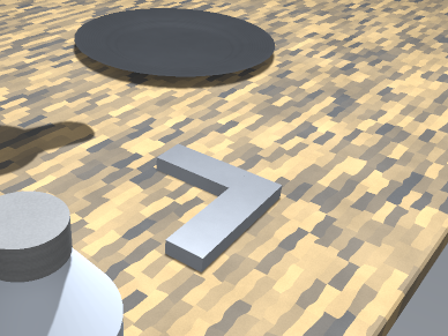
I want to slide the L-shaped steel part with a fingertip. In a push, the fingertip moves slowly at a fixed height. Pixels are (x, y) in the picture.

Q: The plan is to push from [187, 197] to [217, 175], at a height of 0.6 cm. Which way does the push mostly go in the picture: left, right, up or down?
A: right

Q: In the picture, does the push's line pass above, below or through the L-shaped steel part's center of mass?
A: Above it

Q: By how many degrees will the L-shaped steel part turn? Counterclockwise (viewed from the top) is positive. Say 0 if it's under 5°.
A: -13
